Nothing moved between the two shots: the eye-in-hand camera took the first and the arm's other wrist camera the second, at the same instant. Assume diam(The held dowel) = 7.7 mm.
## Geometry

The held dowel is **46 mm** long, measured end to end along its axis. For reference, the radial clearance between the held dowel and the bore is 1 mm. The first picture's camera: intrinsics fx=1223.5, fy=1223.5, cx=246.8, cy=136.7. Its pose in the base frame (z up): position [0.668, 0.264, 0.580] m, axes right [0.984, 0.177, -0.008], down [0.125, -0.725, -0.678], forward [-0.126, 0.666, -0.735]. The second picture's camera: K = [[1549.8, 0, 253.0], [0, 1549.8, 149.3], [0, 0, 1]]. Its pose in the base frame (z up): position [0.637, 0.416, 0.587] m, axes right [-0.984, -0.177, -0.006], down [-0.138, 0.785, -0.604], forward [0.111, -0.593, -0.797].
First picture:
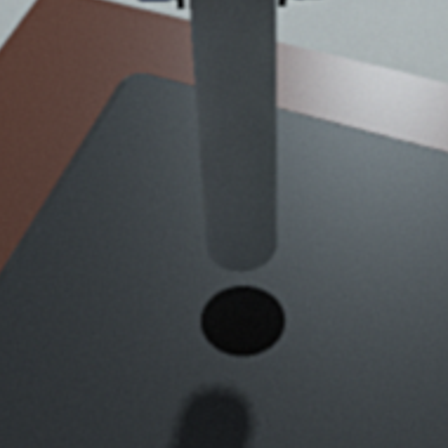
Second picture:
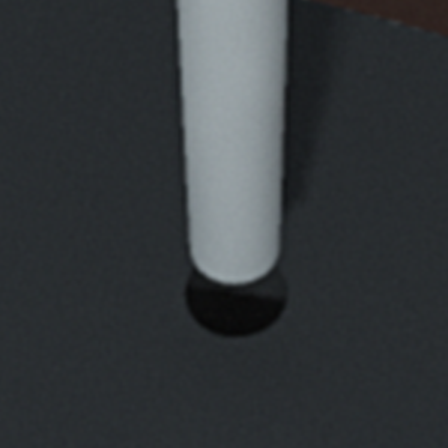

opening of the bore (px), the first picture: (243,320)
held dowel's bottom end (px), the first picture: (241,243)
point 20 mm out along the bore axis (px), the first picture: (240,207)
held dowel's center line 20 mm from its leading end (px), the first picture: (236,113)
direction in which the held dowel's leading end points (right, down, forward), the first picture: [0.02, 0.68, 0.73]
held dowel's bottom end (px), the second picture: (234,245)
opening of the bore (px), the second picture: (236,292)
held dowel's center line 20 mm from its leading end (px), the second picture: (233,100)
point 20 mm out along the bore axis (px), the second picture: (232,164)
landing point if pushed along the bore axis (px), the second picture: (236,313)
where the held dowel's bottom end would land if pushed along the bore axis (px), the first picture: (242,304)

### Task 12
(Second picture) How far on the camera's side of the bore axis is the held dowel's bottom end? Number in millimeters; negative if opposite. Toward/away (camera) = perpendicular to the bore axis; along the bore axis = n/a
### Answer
2.2

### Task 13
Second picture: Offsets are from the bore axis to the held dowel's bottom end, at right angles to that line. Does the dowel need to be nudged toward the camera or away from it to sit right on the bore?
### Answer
Away from it
